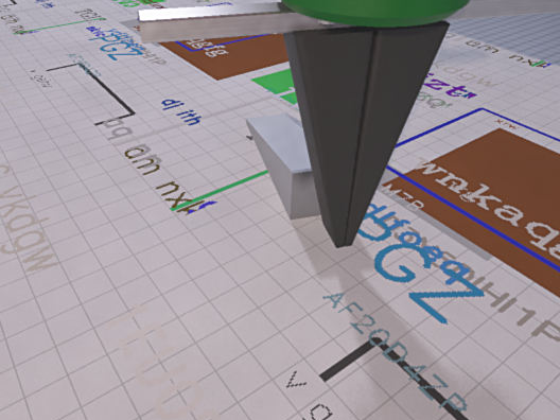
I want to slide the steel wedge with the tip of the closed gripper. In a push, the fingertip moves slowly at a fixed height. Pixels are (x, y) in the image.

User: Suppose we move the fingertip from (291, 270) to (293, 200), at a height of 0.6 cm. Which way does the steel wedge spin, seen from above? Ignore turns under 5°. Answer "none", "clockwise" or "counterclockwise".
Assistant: none
